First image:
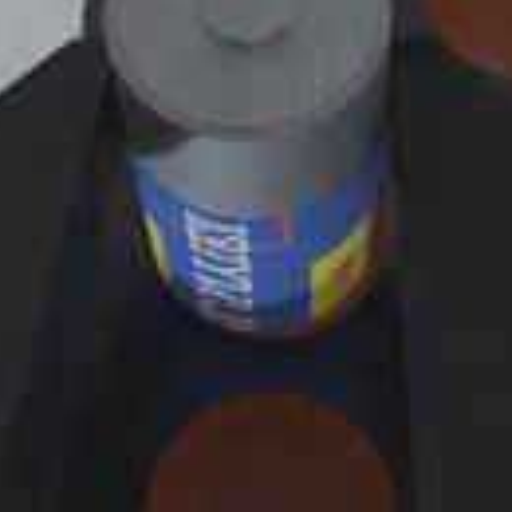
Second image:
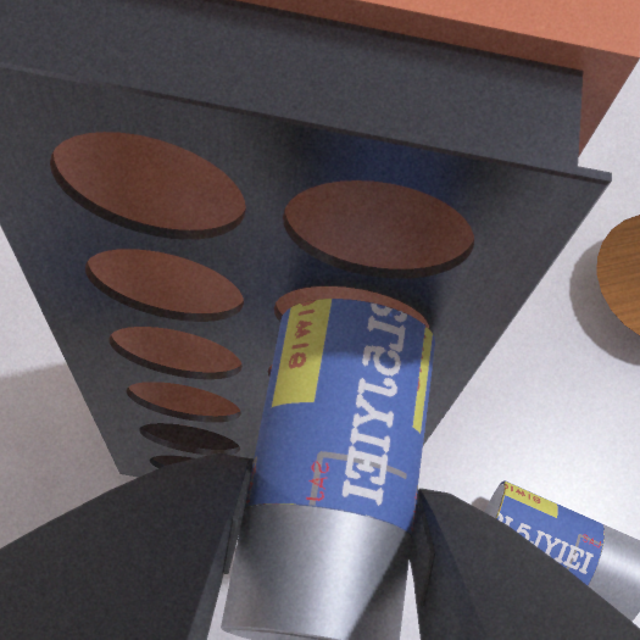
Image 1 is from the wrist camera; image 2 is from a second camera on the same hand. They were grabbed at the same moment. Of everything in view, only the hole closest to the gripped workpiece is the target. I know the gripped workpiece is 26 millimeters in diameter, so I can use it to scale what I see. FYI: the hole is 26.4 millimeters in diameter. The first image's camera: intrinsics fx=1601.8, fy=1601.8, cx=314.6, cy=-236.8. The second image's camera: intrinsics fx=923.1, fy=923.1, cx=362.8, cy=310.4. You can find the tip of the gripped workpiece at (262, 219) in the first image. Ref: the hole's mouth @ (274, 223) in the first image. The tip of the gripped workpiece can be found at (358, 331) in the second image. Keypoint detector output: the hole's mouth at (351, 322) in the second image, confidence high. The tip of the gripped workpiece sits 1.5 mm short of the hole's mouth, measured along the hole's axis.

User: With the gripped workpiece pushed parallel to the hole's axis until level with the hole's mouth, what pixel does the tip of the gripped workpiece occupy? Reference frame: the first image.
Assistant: (262, 224)

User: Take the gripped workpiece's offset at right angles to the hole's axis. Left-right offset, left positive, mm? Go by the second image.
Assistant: -1 mm

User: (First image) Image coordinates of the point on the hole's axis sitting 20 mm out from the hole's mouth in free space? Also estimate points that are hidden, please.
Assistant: (270, 151)

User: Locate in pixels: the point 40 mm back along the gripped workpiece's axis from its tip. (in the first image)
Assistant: (251, 57)

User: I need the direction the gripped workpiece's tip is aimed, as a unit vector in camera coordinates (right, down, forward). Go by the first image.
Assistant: [0.00, 0.61, 0.79]

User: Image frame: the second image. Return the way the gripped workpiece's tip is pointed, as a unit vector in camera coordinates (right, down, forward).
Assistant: [0.14, -0.90, 0.41]

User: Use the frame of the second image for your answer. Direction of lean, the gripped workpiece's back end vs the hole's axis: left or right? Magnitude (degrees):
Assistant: 0°

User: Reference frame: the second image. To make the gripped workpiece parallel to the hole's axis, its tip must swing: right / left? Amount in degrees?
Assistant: 0°

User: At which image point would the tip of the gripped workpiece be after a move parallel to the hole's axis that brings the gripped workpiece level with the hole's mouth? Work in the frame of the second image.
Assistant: (359, 323)

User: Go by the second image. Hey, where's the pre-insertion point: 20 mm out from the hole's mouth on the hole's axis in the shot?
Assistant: (333, 436)

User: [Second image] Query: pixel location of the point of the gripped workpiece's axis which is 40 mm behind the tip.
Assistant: (319, 574)
